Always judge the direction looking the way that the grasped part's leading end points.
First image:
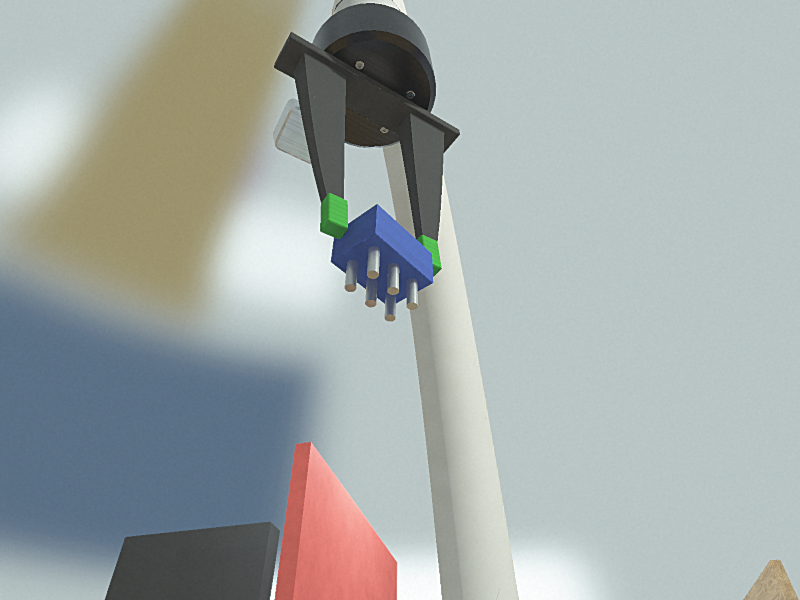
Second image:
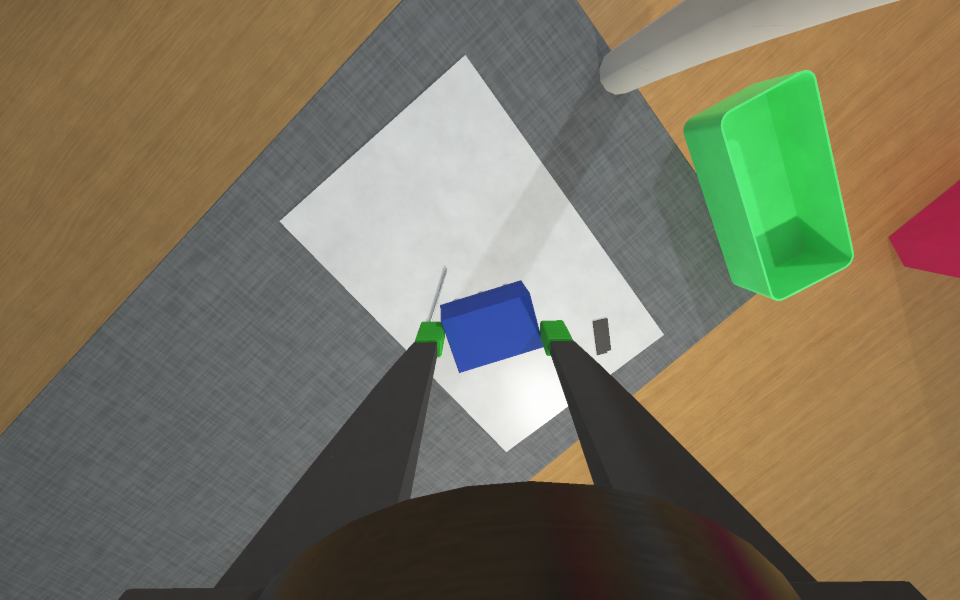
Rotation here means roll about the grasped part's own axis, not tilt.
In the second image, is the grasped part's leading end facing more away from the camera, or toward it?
away
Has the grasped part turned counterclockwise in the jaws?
yes
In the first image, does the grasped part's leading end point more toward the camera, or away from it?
toward
